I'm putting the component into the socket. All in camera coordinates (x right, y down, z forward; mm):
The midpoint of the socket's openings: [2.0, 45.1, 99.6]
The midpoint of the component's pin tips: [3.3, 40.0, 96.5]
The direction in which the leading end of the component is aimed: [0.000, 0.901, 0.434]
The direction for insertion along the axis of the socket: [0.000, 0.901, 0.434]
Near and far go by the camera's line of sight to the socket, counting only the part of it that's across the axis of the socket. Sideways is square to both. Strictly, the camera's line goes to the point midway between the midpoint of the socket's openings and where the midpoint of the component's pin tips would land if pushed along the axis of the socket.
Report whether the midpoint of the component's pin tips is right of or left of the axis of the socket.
Right
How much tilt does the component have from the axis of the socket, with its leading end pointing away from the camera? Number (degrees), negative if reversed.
0
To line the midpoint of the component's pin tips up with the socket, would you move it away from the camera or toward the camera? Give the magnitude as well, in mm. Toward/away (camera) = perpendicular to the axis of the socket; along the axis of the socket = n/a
Away, 0.5 mm
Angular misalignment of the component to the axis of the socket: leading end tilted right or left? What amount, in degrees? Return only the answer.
0°
